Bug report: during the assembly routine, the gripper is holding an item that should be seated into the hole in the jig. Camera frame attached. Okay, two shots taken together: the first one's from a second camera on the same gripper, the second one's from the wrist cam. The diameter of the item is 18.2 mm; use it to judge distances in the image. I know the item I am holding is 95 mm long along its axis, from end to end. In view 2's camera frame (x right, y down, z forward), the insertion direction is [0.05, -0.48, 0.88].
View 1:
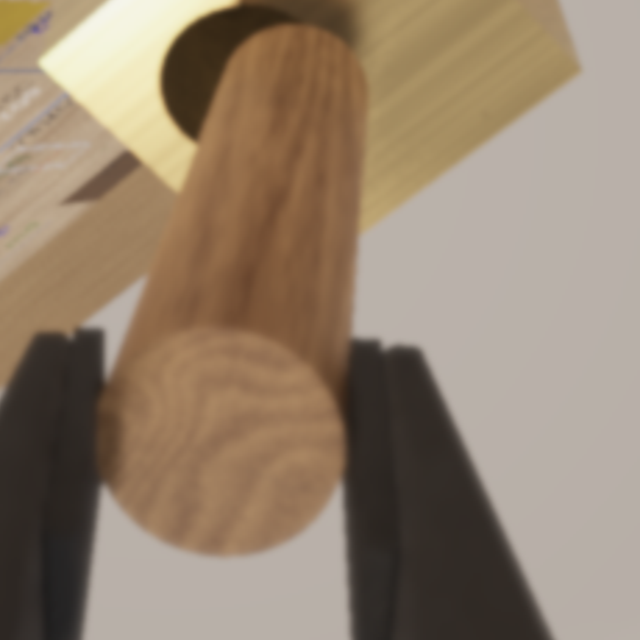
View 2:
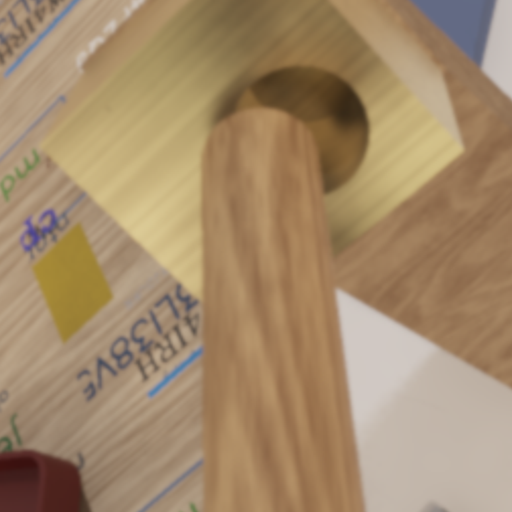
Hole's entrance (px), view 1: (244, 83)
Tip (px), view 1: (294, 97)
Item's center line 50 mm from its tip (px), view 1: (264, 234)
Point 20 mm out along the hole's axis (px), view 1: (243, 161)
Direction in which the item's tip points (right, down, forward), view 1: [0.13, -0.28, 0.95]
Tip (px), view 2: (259, 160)
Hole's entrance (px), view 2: (300, 134)
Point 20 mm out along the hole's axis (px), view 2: (298, 176)
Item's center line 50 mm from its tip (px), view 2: (274, 367)
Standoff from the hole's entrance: 7.2 mm
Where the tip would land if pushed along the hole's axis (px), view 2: (261, 145)
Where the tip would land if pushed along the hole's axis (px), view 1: (293, 70)

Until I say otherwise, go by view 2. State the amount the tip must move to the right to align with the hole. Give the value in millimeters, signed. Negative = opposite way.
6.0

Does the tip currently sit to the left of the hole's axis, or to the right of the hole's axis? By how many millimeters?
Left, 6.0 mm

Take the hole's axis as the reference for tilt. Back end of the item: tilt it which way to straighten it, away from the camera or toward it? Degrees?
Toward the camera, 12°

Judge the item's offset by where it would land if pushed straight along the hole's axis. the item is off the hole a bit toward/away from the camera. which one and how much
away, 2.4 mm

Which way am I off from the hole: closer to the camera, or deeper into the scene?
Deeper into the scene.

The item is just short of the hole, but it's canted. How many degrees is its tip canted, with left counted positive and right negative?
+5°

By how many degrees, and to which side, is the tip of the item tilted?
5° to the left
